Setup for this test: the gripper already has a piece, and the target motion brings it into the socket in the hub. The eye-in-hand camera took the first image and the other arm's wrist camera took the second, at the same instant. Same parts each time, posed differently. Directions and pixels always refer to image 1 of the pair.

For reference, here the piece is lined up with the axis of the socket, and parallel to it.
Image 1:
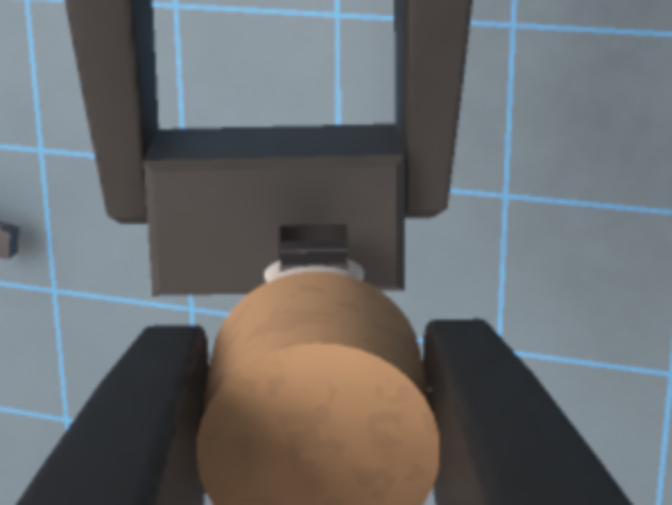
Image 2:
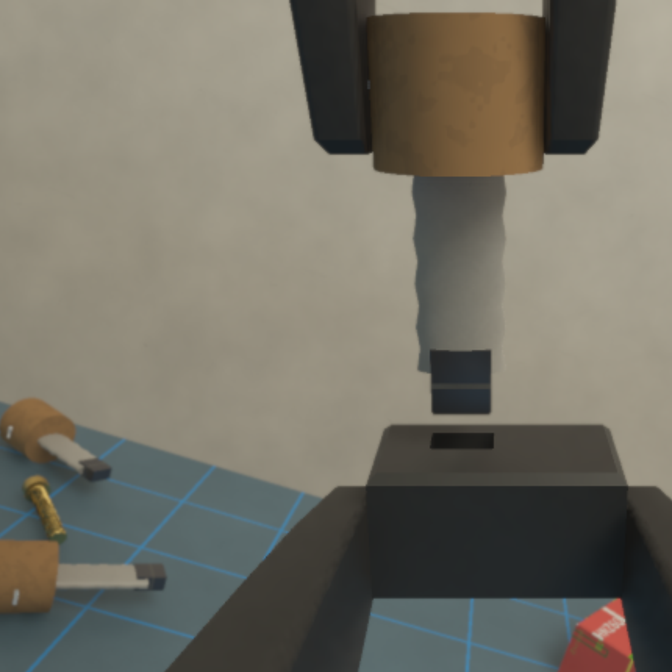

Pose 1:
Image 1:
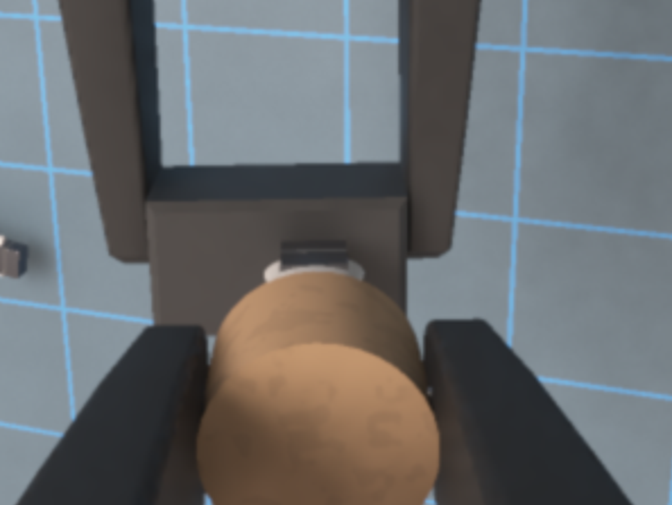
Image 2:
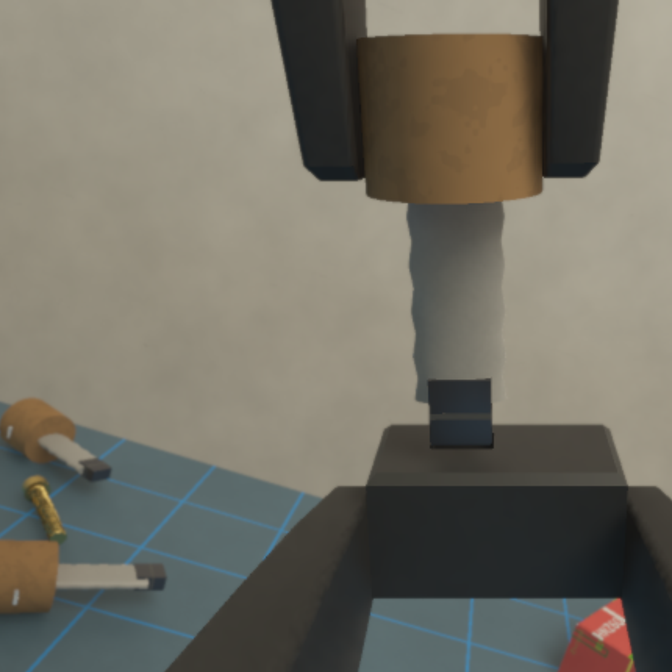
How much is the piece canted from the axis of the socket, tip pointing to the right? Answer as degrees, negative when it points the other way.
-1
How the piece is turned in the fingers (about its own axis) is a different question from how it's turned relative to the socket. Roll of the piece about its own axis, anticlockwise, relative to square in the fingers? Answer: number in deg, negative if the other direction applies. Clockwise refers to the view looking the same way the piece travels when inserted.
0
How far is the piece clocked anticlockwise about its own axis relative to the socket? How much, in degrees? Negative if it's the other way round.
0
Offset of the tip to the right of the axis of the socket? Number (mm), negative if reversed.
0
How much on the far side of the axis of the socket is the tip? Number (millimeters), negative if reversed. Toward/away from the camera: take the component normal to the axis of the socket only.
-4
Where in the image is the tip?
(313, 258)
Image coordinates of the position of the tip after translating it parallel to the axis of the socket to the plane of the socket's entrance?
(313, 251)

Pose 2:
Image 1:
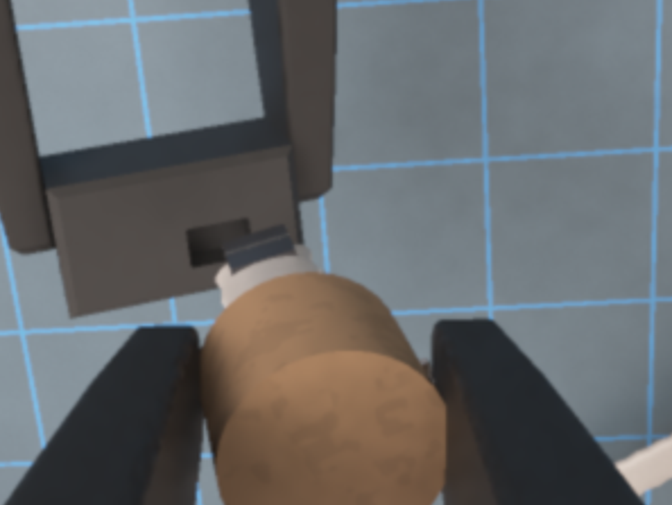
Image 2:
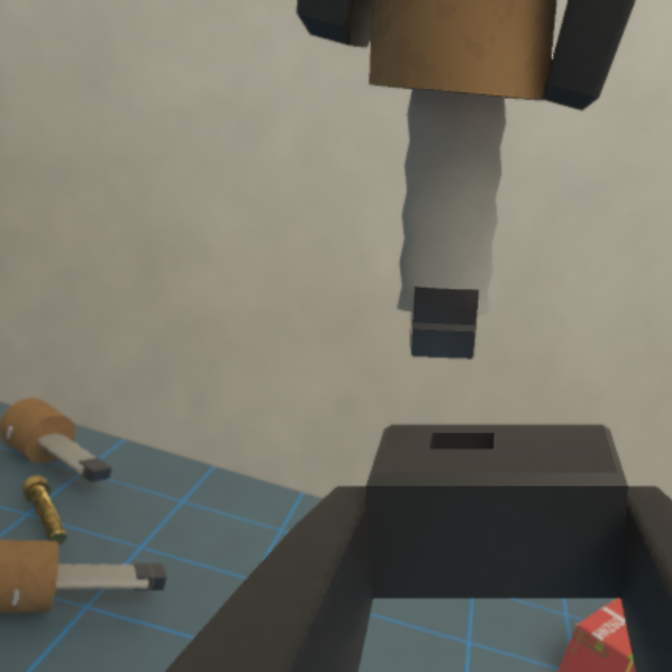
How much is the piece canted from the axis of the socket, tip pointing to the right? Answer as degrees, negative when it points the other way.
5
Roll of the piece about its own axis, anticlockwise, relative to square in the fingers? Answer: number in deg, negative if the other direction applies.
13
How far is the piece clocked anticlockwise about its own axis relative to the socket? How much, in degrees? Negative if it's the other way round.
9
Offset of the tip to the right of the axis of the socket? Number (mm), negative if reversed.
2
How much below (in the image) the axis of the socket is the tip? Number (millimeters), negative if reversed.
-3
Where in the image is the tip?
(257, 249)
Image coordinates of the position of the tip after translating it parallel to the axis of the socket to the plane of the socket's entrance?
(234, 216)

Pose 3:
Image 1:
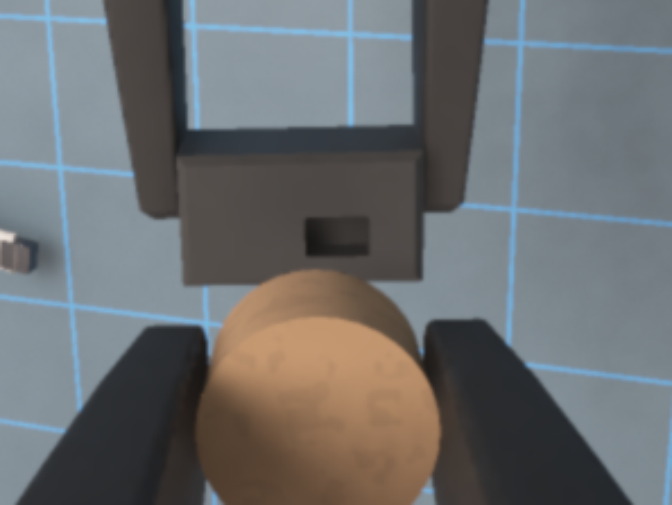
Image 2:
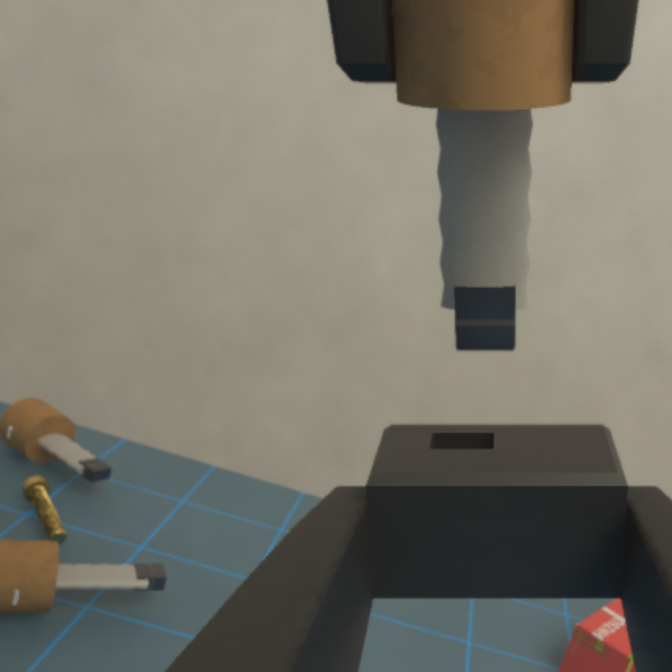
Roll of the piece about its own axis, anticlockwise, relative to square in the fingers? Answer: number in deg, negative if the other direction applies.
0
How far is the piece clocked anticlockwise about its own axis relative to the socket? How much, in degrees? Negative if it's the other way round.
0
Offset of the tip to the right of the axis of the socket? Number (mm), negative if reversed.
-3
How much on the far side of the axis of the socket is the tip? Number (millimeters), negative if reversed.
3
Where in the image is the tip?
(314, 290)
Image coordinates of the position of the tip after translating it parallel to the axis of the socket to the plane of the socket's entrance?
(313, 257)

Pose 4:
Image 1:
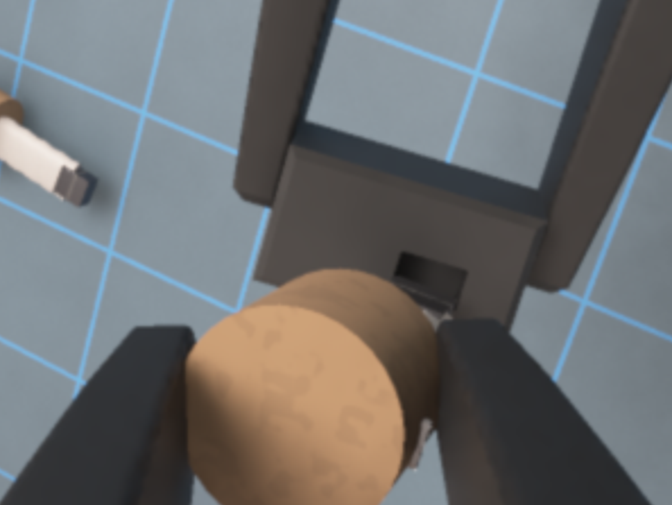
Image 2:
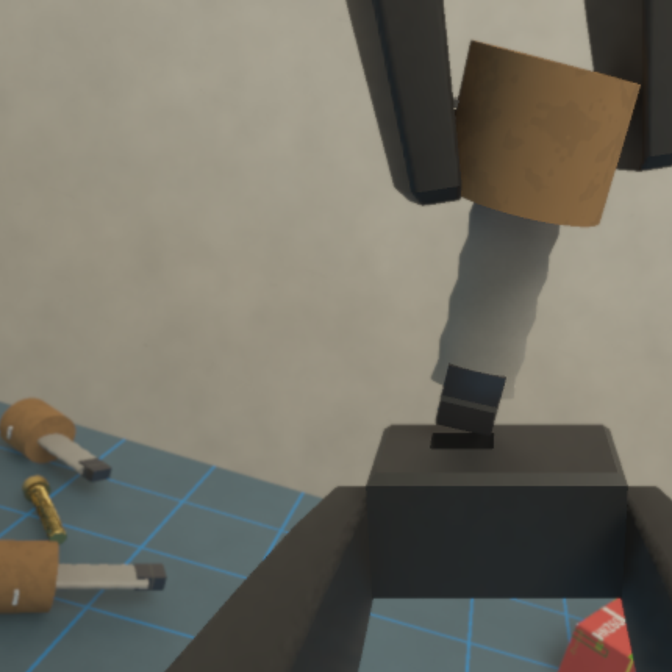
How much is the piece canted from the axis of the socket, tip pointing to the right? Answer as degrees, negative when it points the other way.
13
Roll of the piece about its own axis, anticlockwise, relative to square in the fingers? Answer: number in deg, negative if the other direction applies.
-19
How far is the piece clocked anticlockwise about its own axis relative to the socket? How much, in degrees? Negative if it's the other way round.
0
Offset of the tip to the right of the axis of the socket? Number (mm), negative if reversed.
-1
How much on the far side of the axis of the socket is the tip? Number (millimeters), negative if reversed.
2
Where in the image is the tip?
(421, 304)
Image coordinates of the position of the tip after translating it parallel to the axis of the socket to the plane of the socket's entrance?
(421, 300)
